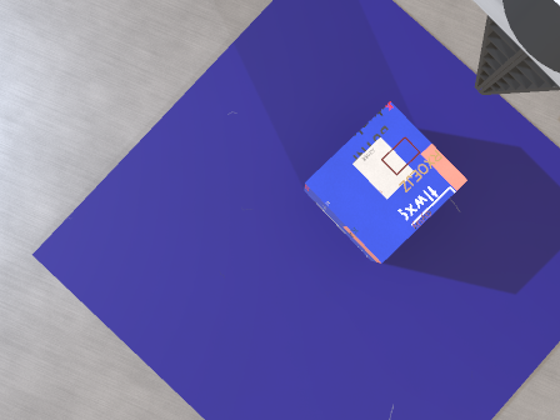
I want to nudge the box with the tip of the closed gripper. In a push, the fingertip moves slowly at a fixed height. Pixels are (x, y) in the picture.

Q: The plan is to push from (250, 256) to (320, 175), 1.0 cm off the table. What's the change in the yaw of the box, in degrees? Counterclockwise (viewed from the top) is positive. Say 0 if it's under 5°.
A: -18
